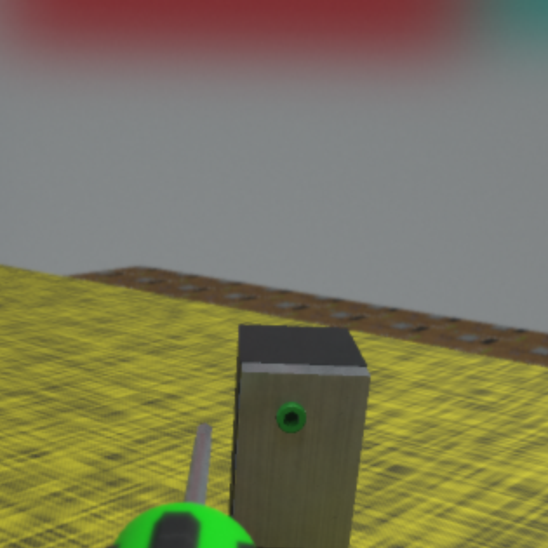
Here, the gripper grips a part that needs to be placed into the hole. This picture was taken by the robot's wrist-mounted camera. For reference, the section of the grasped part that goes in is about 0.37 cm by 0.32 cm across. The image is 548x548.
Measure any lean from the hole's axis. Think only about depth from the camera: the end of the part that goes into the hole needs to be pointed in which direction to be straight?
Toward the camera
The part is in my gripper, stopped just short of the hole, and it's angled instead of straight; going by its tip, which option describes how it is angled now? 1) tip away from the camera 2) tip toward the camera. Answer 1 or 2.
1
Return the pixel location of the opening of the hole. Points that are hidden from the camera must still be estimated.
(291, 419)
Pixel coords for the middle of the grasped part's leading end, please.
(204, 430)
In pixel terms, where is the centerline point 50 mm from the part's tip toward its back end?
(195, 497)
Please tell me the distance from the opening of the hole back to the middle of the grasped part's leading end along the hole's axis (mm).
9 mm
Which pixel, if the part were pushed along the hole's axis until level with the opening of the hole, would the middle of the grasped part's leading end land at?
(205, 418)
